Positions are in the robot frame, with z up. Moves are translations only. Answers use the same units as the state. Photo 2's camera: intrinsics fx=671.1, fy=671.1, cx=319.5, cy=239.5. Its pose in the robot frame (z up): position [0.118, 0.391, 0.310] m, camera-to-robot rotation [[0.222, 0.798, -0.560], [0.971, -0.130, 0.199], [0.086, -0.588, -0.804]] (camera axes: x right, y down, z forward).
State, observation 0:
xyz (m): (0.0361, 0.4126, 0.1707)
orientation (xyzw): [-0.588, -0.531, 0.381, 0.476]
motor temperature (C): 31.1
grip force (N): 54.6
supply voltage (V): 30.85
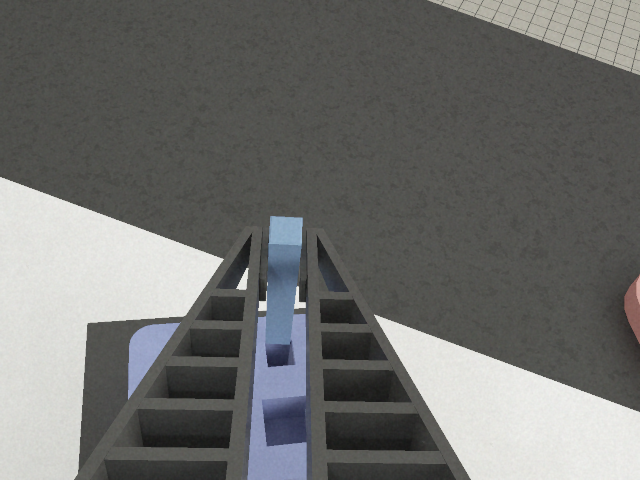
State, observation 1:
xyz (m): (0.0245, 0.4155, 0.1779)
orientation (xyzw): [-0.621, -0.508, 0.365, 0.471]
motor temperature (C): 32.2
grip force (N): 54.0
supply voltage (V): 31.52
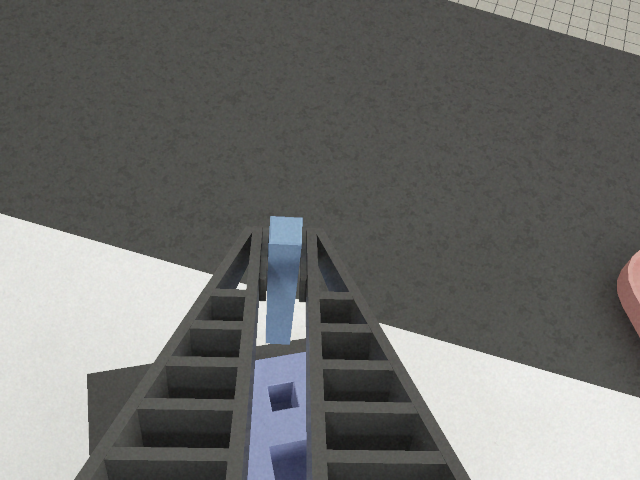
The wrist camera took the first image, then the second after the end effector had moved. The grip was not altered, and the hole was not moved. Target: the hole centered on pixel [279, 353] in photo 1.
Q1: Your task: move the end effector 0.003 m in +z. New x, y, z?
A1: (0.0245, 0.4155, 0.1809)
